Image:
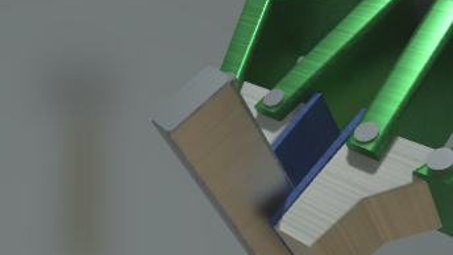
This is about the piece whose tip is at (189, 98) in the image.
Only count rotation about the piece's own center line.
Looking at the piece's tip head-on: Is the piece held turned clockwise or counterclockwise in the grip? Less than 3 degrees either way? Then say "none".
Clockwise
